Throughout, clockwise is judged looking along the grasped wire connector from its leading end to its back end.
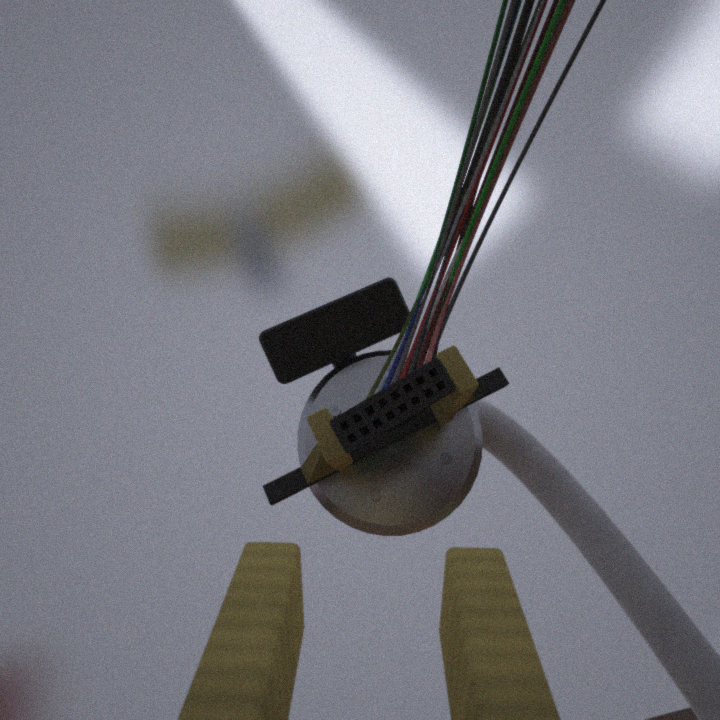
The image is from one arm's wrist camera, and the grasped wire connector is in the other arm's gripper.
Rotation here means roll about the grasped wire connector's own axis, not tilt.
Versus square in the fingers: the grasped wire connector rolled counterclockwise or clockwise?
Counterclockwise
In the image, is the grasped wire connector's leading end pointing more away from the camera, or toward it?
Toward
